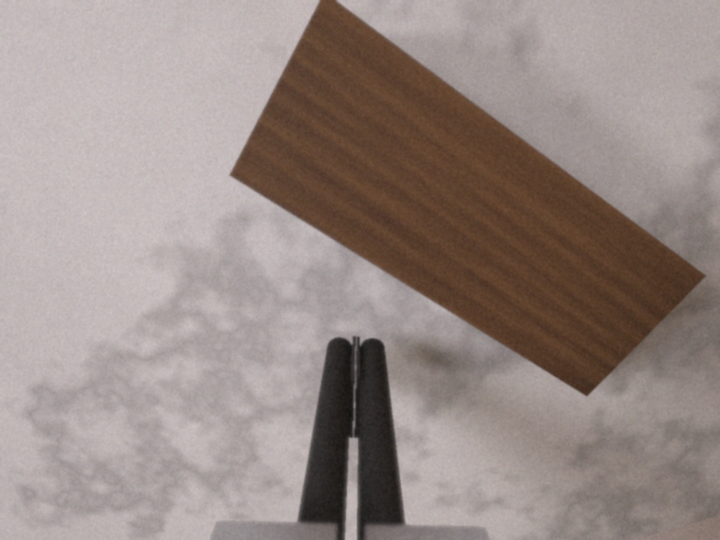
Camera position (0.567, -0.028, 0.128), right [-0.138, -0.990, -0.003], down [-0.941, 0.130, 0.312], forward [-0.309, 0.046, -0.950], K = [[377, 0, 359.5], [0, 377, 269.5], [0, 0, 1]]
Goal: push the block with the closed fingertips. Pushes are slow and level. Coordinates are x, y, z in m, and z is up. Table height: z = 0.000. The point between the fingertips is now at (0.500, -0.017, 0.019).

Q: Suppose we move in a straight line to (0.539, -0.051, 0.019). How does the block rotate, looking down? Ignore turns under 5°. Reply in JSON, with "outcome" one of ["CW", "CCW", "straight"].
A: {"outcome": "straight"}

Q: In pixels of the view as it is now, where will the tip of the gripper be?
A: (452, 234)

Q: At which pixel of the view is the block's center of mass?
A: (461, 216)

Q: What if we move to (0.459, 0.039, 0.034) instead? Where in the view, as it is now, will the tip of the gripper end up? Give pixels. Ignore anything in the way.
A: (205, 514)

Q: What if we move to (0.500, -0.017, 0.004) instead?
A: (356, 340)

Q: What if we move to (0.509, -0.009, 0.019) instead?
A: (326, 342)

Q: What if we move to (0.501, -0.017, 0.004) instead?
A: (355, 338)
